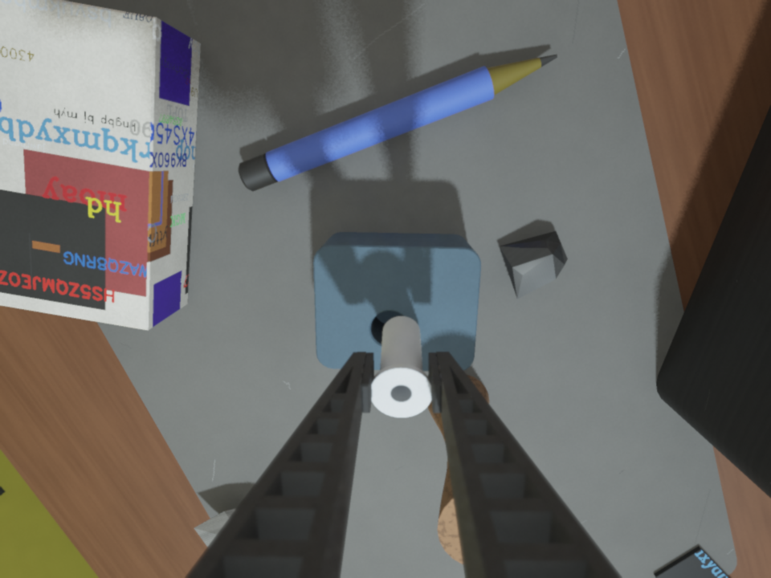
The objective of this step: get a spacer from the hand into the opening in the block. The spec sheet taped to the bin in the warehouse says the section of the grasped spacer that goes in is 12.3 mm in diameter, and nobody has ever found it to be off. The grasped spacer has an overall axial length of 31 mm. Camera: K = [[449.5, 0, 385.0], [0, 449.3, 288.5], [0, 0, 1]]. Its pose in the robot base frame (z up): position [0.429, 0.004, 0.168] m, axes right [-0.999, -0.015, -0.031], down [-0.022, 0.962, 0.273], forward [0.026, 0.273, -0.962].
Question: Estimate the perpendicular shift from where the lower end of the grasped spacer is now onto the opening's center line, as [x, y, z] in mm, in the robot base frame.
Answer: [4.0, -0.1, 0.0]
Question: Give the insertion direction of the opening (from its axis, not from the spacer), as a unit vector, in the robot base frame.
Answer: [0.00, 0.00, -1.00]
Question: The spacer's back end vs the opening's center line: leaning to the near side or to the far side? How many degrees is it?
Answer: far side, 10 degrees
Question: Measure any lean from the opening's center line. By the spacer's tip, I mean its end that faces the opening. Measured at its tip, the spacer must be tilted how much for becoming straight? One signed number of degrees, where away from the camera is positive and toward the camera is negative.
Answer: +10°
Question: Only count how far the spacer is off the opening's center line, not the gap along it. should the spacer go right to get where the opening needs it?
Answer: no
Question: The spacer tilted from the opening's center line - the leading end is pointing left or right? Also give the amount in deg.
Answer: 0 degrees
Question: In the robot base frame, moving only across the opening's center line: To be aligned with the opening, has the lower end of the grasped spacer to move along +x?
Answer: yes
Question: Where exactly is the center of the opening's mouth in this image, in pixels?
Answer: [389, 329]
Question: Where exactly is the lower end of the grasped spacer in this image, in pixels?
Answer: [401, 332]
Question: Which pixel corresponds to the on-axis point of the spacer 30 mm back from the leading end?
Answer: [401, 391]
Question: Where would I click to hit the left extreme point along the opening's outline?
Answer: [370, 328]
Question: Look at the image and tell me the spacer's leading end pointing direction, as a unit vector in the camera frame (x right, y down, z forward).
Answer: [0.03, -0.44, 0.90]
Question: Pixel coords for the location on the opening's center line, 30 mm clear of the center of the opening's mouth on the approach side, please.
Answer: [386, 369]
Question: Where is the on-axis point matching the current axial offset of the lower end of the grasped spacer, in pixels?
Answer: [389, 331]
